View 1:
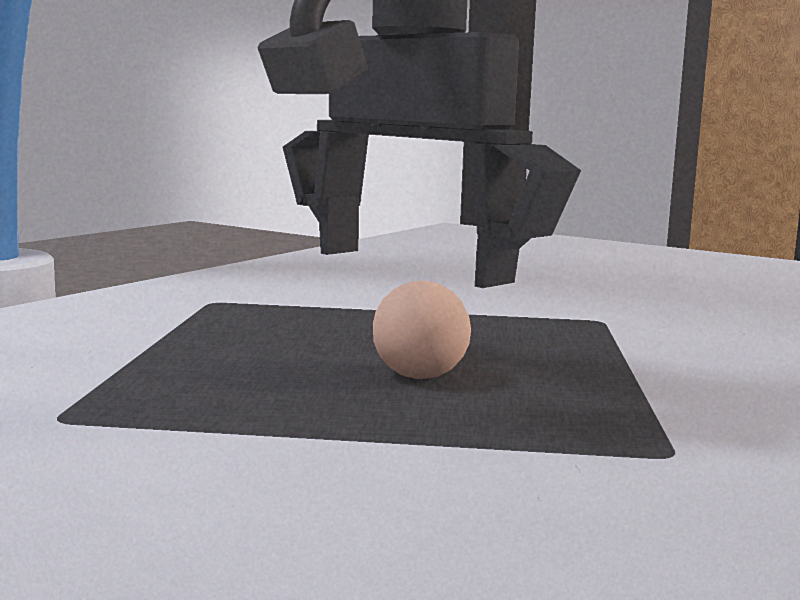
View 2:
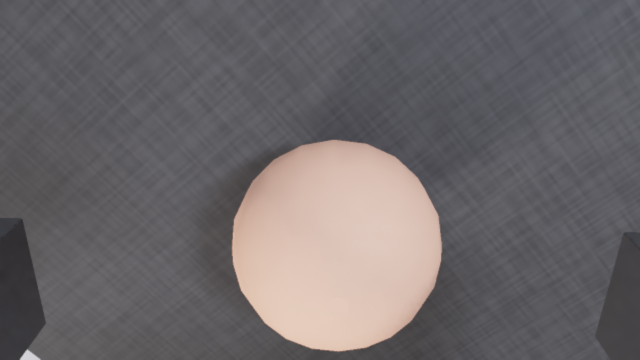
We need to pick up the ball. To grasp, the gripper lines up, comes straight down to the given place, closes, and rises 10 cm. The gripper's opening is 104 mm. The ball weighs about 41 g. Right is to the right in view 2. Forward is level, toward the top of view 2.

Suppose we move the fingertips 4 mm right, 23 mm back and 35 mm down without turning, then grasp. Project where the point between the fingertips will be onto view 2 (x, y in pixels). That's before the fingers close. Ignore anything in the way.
(339, 278)

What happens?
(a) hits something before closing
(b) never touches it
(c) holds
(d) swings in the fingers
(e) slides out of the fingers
c
